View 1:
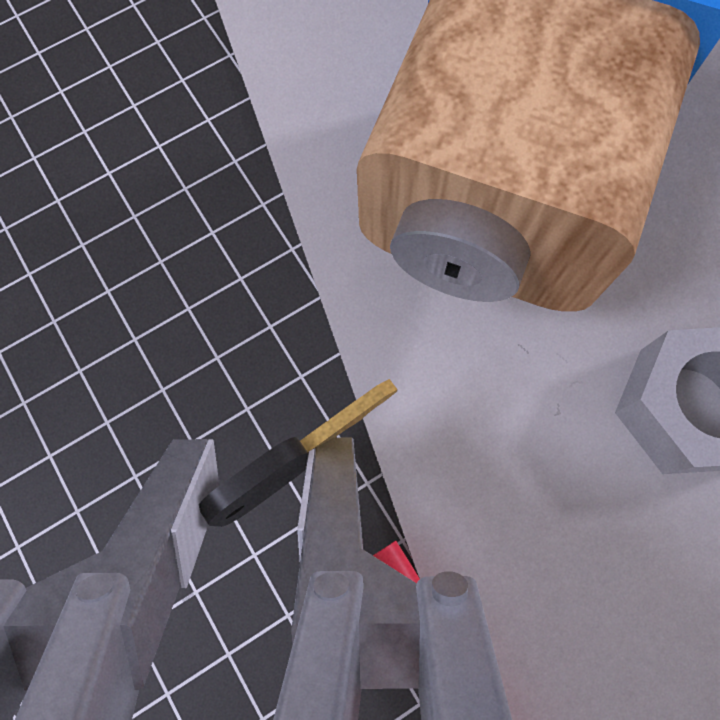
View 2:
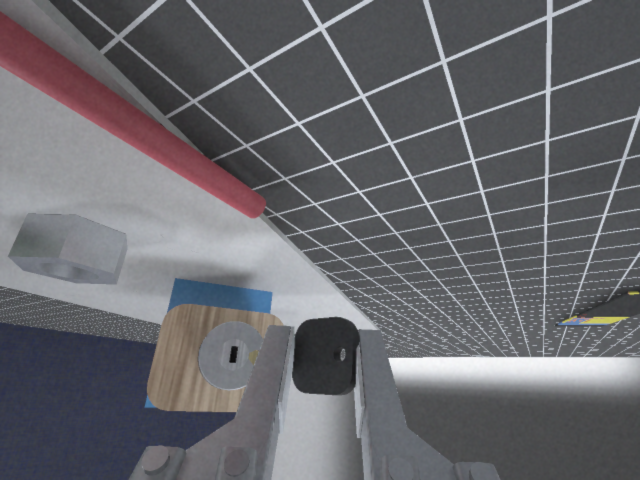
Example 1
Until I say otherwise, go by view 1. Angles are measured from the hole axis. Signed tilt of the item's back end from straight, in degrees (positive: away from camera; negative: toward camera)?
+2°

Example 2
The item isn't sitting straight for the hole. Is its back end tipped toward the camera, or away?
Away

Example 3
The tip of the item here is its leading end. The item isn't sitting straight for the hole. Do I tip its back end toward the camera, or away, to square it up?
Toward

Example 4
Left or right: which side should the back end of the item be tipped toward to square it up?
Right

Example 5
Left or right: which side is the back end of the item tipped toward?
Left

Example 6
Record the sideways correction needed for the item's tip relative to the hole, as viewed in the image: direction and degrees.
Left, 32°

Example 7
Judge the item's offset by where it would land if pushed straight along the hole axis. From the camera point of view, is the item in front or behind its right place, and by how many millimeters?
In front, 1.9 mm

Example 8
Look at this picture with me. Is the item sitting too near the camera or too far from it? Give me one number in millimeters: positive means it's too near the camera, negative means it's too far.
+1.9 mm

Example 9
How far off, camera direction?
1.9 mm too close to the camera.

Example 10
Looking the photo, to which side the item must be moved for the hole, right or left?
Right

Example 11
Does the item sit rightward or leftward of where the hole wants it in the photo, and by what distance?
Leftward, 2.7 mm

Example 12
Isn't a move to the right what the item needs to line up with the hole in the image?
Yes
